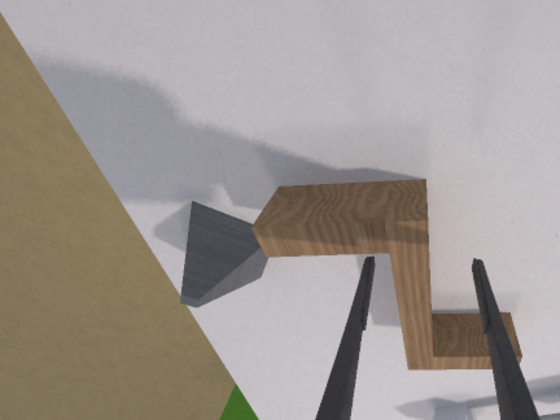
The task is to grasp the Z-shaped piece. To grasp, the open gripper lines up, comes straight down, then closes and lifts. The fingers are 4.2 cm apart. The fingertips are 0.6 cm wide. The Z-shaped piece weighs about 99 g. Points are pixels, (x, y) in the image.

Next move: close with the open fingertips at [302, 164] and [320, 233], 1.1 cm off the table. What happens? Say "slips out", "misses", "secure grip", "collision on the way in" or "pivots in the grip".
secure grip
